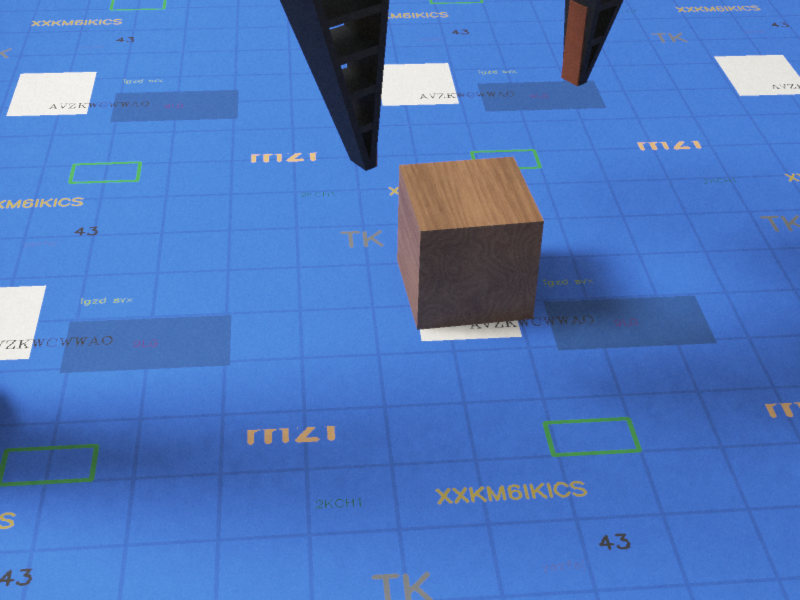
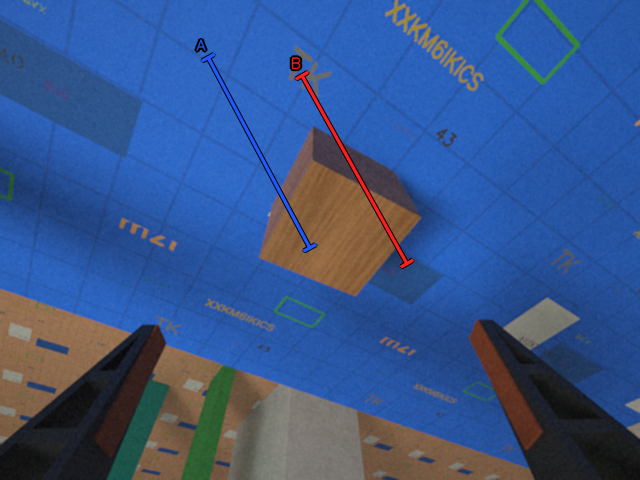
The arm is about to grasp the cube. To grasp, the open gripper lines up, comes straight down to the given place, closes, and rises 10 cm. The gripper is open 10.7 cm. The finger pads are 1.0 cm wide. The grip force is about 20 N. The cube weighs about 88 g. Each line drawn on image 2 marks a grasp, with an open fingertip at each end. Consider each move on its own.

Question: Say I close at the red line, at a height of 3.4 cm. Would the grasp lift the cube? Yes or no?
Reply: No

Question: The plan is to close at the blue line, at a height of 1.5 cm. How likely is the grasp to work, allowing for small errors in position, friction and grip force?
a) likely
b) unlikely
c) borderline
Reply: b
